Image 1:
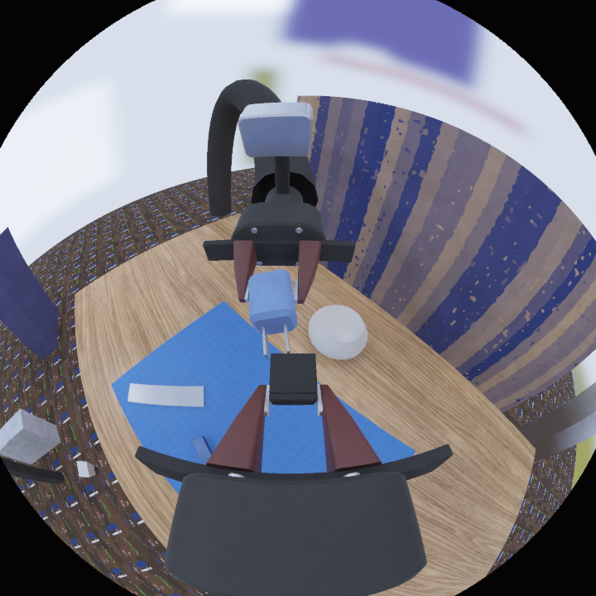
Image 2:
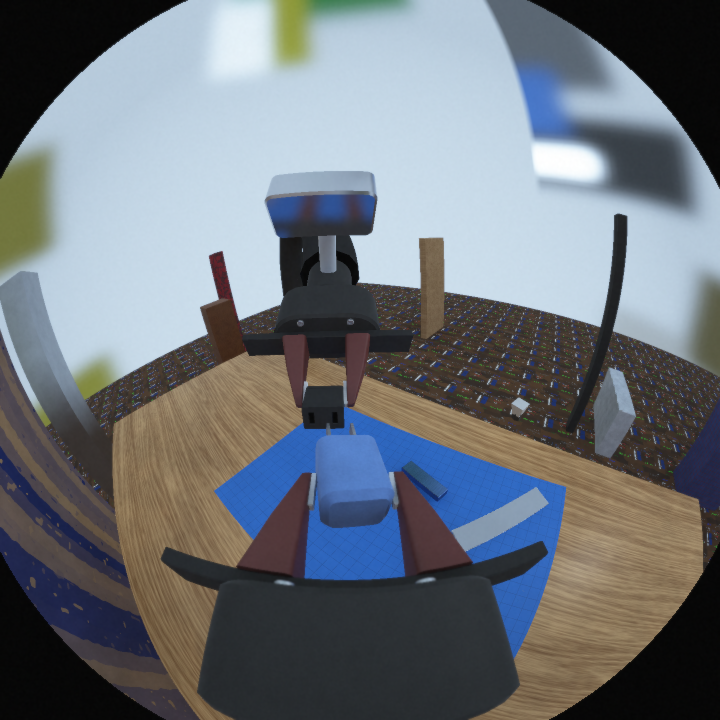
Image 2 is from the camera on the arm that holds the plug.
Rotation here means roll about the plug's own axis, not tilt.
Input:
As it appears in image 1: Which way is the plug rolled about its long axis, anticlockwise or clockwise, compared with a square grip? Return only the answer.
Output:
Anticlockwise
